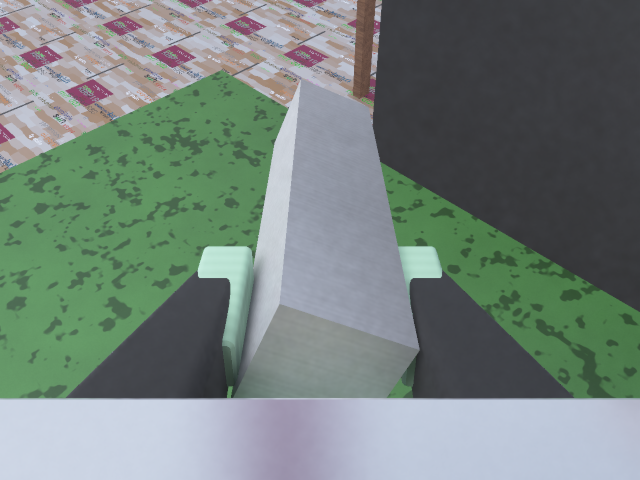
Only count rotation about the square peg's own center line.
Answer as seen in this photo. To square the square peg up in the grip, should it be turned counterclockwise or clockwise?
Counterclockwise
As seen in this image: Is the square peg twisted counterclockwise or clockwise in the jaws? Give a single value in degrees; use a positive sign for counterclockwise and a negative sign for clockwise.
-23
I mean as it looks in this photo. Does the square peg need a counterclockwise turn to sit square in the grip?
Yes
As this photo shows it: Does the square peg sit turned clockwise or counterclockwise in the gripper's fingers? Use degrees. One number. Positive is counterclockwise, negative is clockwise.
-23
